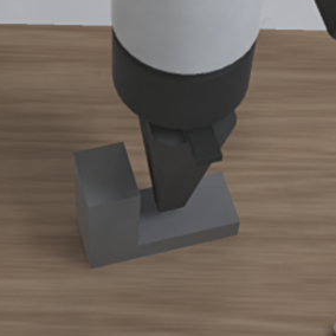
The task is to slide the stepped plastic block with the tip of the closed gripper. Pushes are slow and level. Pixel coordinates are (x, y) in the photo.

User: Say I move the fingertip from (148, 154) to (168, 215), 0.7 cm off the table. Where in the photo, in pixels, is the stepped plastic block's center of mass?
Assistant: (131, 209)

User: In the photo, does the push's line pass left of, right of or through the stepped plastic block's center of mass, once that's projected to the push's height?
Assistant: Right of it

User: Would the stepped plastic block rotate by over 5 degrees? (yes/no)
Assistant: yes
